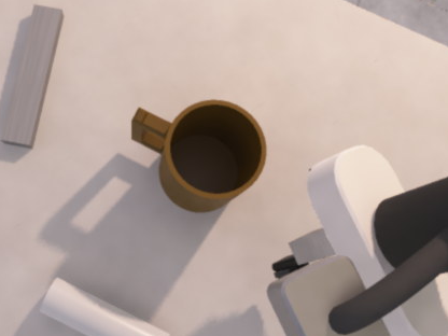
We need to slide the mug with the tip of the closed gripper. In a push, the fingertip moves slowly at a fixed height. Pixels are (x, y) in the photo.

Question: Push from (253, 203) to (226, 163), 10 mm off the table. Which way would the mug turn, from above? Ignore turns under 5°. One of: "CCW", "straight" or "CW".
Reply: CCW
